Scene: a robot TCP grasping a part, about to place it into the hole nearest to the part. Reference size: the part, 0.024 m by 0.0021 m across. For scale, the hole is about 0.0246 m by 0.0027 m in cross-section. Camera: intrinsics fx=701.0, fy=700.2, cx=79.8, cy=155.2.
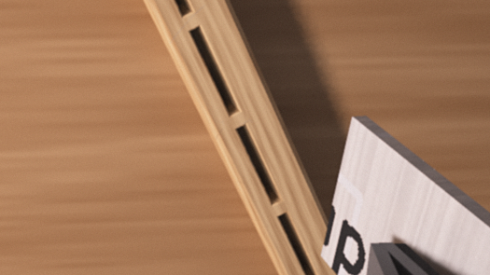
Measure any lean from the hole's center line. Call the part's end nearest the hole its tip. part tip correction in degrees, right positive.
7.0
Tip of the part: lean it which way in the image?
Right
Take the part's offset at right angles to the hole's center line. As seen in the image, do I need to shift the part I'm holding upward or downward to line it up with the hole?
downward
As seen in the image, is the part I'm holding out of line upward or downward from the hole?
upward
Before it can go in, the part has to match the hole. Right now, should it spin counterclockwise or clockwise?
counterclockwise
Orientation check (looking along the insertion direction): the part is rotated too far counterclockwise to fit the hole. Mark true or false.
False
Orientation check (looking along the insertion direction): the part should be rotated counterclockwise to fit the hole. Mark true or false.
True
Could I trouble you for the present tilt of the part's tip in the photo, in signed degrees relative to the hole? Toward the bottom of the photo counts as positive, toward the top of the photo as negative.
-7.5°
